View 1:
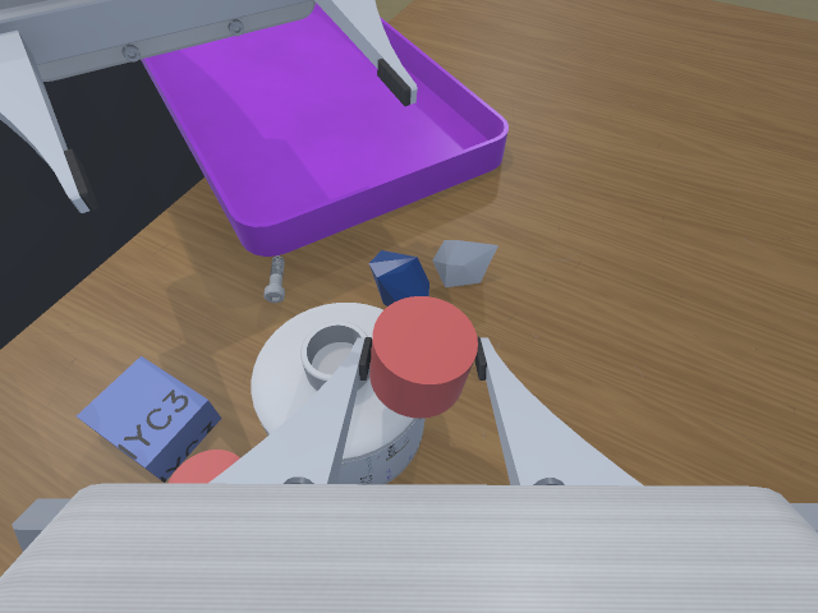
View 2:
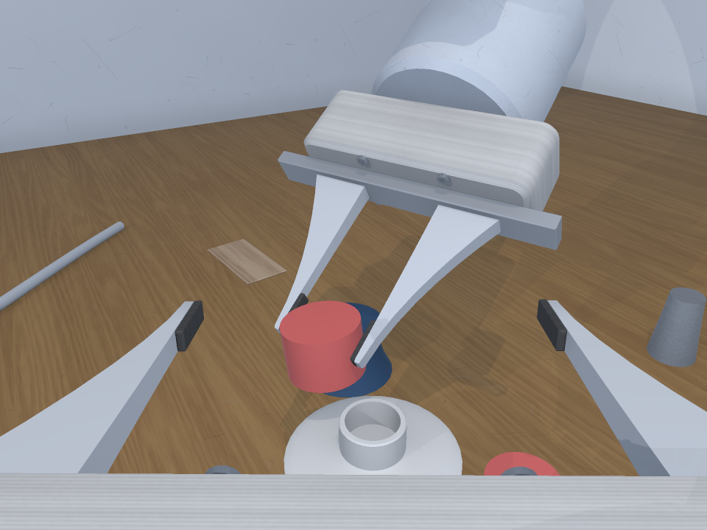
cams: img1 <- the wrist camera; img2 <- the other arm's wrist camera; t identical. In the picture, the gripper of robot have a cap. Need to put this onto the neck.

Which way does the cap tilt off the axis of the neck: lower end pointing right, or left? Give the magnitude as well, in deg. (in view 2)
Right, 5 degrees

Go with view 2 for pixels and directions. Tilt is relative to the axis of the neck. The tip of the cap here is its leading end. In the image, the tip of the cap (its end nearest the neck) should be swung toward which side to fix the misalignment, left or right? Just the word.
left

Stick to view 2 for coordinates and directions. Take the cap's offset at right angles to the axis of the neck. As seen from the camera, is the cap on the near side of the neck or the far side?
far
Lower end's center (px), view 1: x=416, y=374
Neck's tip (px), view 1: x=335, y=349
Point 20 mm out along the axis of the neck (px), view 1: x=327, y=311
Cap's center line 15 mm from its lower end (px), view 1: x=423, y=347
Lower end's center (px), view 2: x=327, y=368
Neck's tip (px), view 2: x=372, y=420
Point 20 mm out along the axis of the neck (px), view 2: x=372, y=370
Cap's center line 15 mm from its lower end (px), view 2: x=321, y=332
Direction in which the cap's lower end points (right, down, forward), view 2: [0.11, 0.89, 0.43]
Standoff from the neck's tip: 0.35 cm
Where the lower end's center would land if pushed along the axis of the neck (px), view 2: x=327, y=376
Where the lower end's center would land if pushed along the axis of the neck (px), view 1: x=416, y=380
